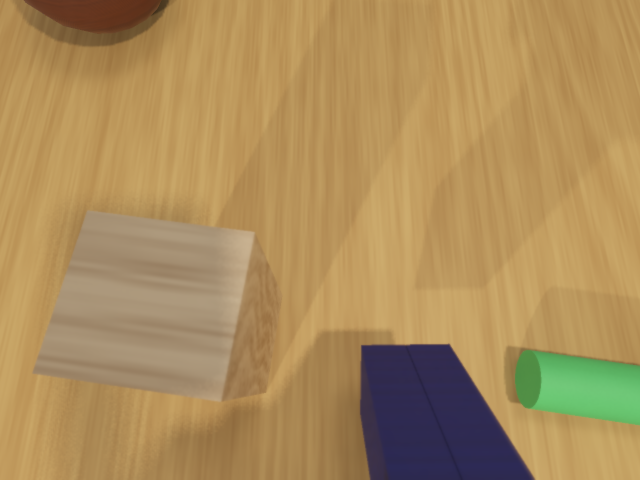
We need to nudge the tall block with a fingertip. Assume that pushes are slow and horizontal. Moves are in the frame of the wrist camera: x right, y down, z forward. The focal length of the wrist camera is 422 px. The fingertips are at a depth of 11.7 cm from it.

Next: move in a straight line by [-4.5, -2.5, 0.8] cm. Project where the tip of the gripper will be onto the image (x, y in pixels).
[244, 283]

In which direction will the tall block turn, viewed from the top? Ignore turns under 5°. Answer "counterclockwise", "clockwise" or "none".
counterclockwise

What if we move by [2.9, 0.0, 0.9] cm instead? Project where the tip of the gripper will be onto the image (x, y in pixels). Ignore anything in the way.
[494, 366]

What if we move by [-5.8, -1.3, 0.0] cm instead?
[194, 329]

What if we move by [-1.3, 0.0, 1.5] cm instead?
[352, 360]

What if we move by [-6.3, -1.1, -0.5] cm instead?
[168, 339]
